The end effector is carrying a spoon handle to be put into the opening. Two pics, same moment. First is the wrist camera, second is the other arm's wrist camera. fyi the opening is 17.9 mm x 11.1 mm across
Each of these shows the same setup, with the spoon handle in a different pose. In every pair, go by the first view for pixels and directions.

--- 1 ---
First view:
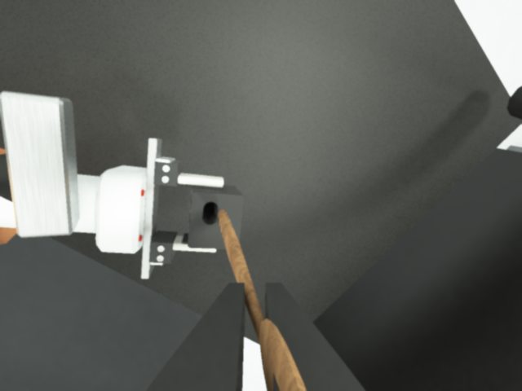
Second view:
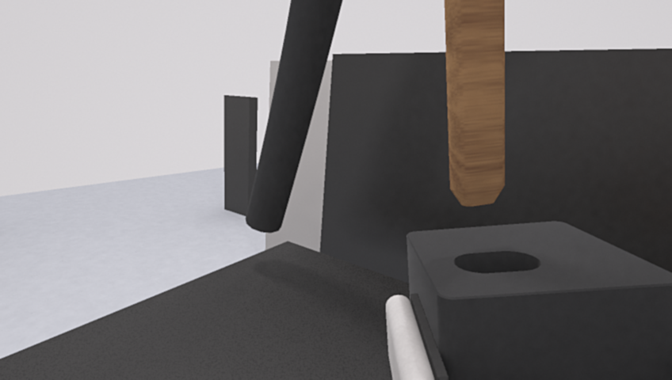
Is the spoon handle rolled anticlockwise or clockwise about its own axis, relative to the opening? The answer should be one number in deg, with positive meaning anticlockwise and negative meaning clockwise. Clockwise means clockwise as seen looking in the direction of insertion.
12
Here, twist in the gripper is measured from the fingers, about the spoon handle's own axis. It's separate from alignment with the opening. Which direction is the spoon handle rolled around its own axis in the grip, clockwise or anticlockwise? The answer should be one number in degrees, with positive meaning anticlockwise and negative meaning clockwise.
4
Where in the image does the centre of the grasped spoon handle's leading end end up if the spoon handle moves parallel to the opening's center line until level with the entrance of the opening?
x=220, y=212
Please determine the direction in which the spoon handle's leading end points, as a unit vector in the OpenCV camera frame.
[-0.22, -0.20, 0.96]

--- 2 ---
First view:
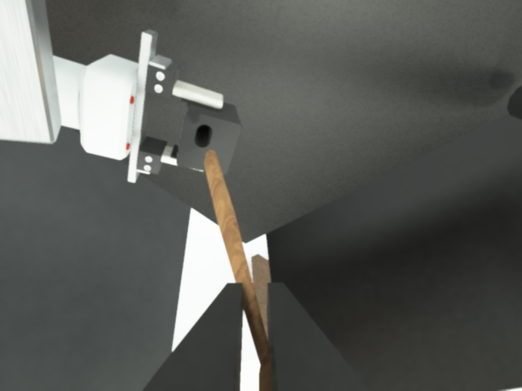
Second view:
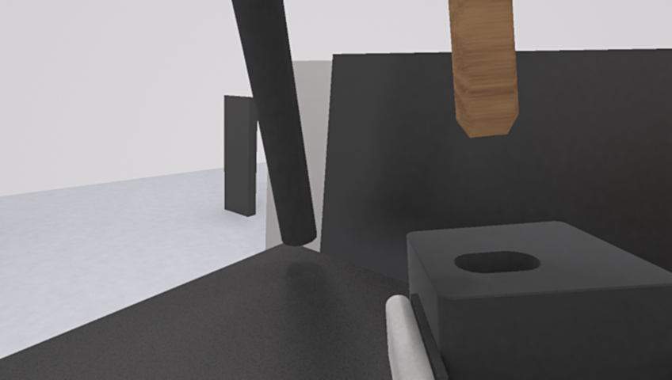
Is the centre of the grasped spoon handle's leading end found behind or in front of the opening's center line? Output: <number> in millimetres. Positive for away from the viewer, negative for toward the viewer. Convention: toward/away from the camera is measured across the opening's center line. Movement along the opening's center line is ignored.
1
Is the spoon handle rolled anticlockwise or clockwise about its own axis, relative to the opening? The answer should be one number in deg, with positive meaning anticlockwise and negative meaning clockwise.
3
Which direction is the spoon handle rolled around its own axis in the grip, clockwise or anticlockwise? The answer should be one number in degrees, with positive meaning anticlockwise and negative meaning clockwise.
-17
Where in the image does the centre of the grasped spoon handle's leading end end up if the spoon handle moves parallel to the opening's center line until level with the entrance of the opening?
x=207, y=137
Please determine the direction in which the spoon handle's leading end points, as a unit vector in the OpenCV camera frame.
[-0.27, -0.61, 0.75]

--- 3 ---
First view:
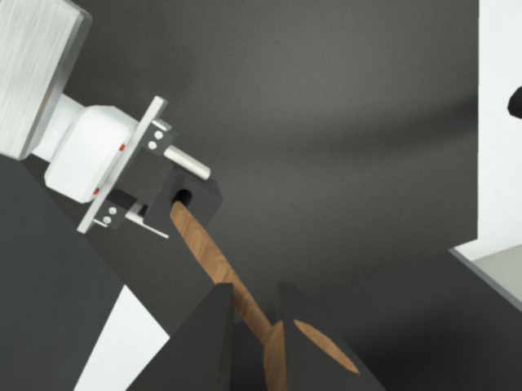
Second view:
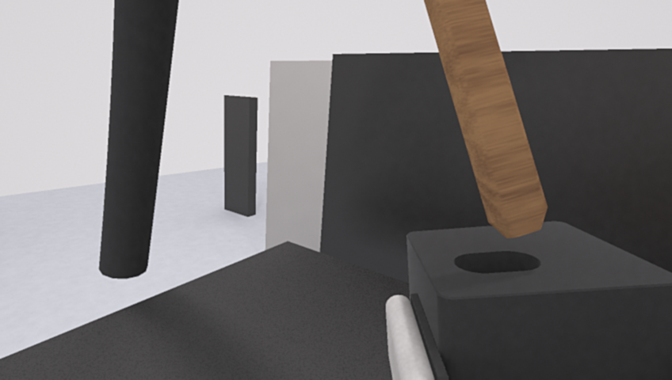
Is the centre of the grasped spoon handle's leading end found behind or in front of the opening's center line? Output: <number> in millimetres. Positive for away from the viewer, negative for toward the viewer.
4
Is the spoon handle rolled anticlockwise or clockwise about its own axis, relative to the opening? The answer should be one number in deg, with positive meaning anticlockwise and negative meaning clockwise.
13
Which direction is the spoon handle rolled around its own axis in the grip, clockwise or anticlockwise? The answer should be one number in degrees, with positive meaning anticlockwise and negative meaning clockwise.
-22
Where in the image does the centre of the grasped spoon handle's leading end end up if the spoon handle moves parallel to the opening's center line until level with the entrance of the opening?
x=175, y=205
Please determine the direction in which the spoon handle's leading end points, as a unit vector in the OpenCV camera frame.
[-0.48, -0.26, 0.84]

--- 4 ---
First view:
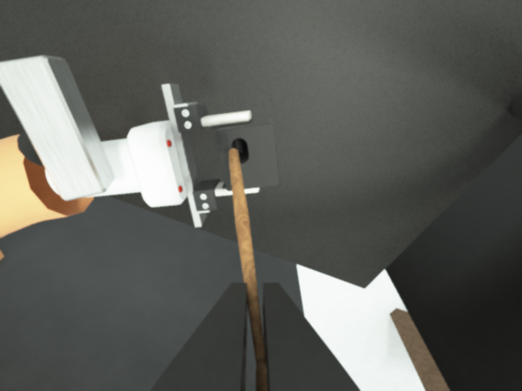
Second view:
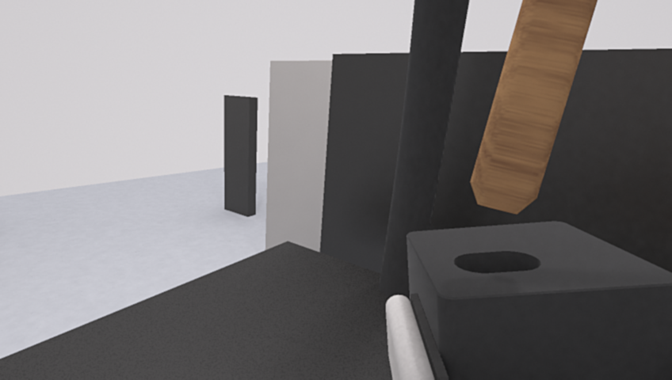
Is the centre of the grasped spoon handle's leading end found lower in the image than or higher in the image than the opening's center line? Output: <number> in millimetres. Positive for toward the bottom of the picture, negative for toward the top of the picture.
-1
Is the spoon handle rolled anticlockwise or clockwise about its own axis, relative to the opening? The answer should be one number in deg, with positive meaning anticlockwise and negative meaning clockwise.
-7
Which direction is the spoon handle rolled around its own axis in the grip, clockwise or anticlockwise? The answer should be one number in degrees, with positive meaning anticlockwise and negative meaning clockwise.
-1
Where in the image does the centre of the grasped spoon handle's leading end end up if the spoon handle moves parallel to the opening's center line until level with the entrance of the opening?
x=234, y=150
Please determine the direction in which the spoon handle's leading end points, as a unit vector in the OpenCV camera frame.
[-0.13, -0.62, 0.77]

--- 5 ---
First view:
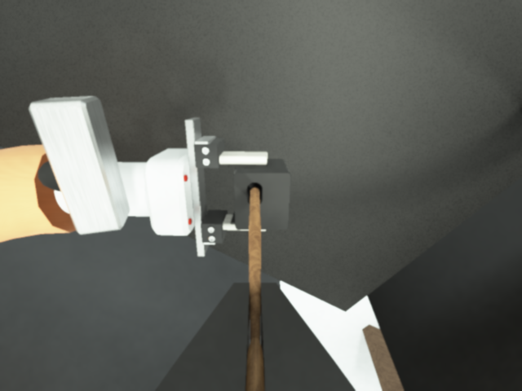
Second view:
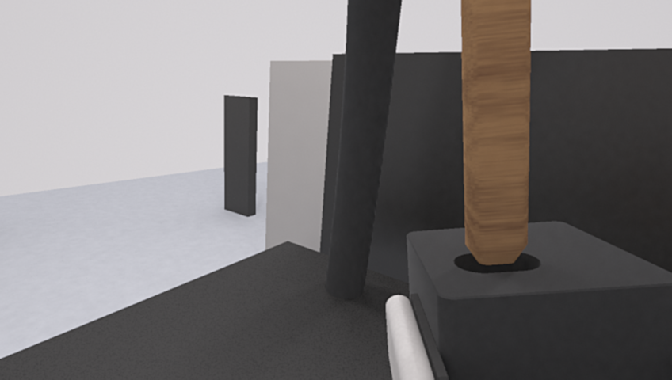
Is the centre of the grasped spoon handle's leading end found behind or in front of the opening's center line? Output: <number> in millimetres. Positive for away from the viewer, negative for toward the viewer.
0
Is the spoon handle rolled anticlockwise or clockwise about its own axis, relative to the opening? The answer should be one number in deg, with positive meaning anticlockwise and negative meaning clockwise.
0
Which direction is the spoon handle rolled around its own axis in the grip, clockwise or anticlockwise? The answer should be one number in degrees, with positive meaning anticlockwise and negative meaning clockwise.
0
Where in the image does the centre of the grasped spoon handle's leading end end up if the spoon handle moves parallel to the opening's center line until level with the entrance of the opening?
x=254, y=194
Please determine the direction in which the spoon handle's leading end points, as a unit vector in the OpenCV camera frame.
[0.00, -0.36, 0.93]
